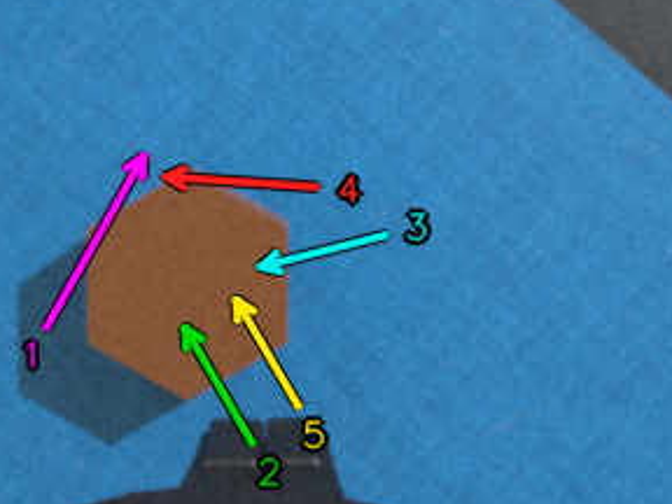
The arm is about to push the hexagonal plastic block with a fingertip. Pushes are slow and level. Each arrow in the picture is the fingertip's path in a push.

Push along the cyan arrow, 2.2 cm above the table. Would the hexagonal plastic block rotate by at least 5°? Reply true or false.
false

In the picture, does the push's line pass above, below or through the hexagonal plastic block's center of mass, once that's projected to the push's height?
Through it

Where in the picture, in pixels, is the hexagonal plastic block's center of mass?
(192, 279)

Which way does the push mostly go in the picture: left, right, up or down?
left

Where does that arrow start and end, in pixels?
From (385, 235) to (260, 266)
